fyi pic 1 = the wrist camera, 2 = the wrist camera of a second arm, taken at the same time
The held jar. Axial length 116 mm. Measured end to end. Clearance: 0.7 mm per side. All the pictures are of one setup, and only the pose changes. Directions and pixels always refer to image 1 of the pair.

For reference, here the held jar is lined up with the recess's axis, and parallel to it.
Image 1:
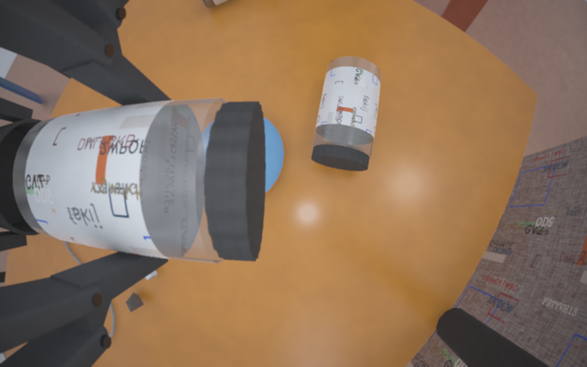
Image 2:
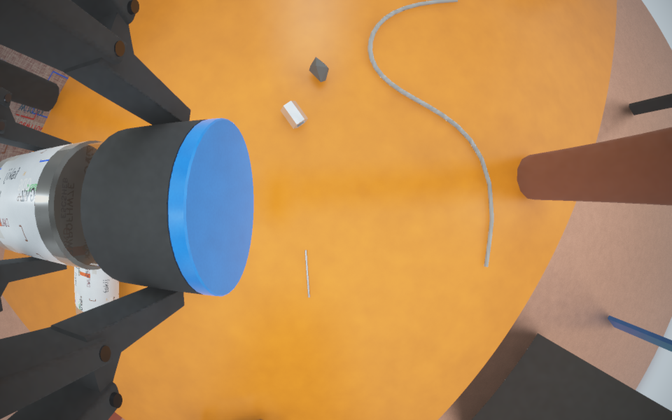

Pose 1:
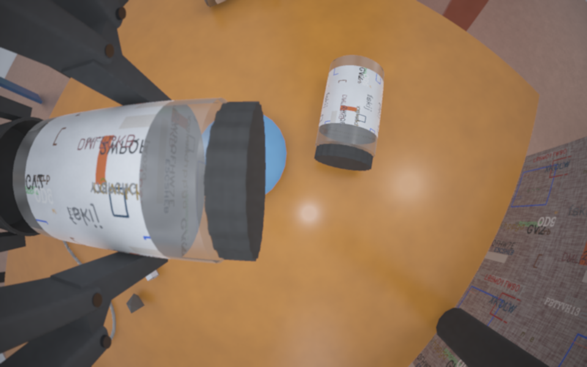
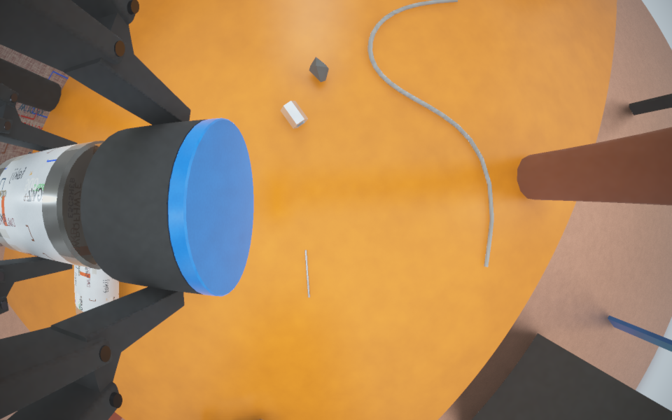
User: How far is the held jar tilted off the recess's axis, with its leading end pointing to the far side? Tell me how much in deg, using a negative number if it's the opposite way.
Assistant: 0
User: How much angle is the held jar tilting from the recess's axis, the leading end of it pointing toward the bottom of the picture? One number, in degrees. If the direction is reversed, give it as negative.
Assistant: 0
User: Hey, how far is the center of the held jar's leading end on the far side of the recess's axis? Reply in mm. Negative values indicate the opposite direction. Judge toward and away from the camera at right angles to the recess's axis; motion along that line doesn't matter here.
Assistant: 2.9
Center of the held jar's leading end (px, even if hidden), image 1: (56, 177)

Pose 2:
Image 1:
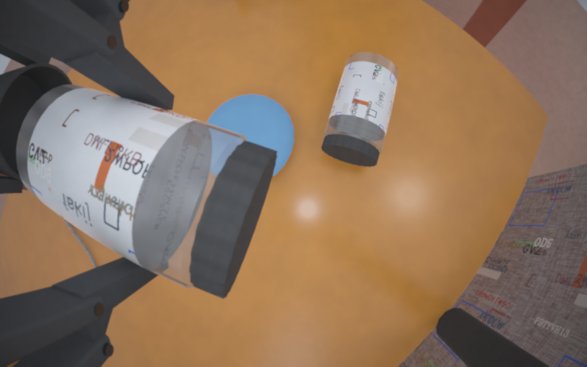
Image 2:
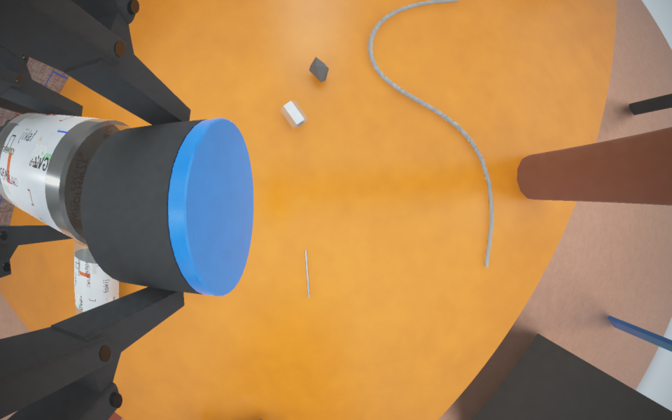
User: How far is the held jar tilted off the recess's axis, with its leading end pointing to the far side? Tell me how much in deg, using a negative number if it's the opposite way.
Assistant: 1
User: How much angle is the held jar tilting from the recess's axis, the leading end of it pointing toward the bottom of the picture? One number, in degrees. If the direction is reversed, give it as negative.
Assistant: -12
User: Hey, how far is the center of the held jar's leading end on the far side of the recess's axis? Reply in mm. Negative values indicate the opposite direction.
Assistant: 2.2
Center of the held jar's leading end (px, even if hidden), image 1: (61, 143)
